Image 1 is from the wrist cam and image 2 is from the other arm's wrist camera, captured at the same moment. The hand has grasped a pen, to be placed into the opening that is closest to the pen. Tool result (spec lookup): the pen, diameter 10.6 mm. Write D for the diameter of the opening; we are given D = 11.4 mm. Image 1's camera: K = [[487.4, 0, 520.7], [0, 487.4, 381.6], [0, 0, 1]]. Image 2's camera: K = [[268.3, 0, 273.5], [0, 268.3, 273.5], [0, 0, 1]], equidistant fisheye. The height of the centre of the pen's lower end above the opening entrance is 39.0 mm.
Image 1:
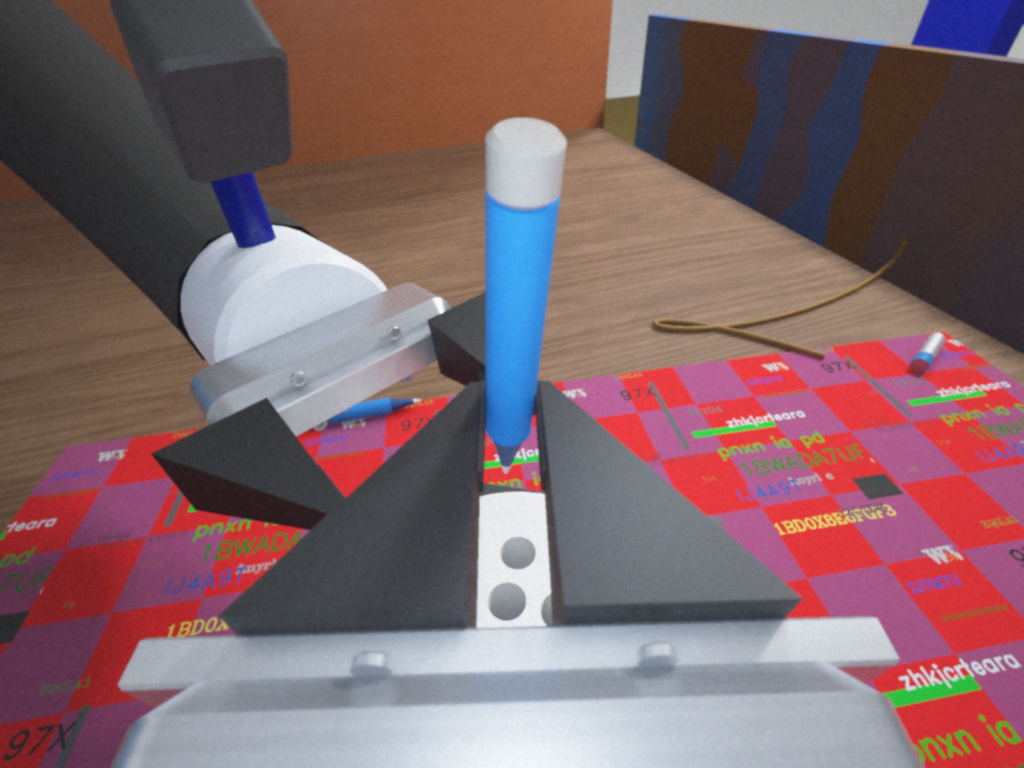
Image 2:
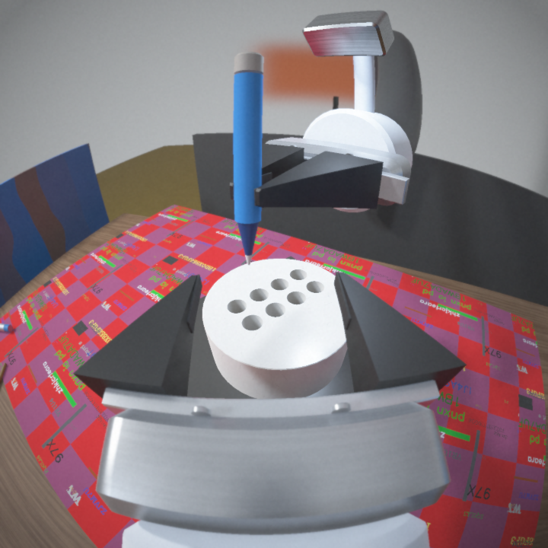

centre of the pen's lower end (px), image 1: (505, 471)
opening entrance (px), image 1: (518, 552)
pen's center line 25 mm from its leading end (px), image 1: (509, 414)
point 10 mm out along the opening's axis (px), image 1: (516, 534)
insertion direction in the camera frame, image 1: [0.03, 0.76, 0.65]
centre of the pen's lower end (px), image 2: (248, 264)
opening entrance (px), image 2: (252, 322)
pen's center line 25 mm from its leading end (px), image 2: (247, 208)
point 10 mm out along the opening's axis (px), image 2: (251, 309)
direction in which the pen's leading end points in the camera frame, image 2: [-0.02, 0.88, 0.48]
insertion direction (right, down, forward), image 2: [0.01, 0.79, 0.62]
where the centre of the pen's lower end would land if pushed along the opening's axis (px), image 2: (254, 324)
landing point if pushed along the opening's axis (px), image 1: (512, 551)
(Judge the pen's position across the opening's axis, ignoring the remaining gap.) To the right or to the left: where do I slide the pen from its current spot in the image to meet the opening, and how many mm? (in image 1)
To the right, 1.7 mm
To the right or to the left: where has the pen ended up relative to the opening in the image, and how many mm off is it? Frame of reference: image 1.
To the left, 1.7 mm
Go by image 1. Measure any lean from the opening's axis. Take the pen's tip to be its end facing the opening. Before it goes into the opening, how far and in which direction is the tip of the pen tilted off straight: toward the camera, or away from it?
8.8° away from the camera
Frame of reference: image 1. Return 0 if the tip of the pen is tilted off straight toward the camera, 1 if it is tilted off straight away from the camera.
1
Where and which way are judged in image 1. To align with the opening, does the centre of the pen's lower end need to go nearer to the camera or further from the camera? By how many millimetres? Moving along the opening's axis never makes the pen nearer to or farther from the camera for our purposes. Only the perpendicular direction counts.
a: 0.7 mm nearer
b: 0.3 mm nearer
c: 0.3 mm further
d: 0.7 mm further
a
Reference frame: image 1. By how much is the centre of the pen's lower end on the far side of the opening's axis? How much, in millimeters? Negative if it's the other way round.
0.7
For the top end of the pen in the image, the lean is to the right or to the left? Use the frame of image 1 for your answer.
right
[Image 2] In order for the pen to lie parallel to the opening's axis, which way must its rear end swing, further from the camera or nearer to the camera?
nearer
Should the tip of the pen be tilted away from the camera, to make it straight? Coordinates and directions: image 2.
Yes
